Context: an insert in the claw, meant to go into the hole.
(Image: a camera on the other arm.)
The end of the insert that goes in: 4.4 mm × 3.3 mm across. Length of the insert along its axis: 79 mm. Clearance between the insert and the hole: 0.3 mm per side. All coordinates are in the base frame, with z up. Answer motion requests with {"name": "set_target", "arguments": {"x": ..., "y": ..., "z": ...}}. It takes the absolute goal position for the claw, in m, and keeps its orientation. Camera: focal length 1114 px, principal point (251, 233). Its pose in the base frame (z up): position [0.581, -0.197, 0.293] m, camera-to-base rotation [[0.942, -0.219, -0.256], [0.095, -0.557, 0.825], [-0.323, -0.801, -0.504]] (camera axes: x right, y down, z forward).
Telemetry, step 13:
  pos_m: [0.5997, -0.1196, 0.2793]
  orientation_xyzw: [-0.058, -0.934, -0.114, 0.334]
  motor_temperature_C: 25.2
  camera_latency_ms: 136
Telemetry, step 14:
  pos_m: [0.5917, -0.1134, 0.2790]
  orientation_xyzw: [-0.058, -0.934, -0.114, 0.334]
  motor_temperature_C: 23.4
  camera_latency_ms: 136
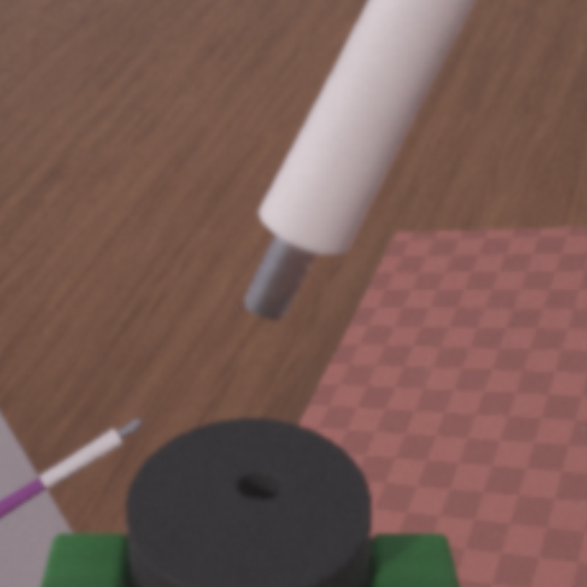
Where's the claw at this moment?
[0.5917, -0.1134, 0.2790]
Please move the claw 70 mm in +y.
{"name": "set_target", "arguments": {"x": 0.5917, "y": -0.0434, "z": 0.2790}}
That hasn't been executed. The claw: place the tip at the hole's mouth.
{"name": "set_target", "arguments": {"x": 0.5844, "y": -0.1163, "z": 0.2580}}
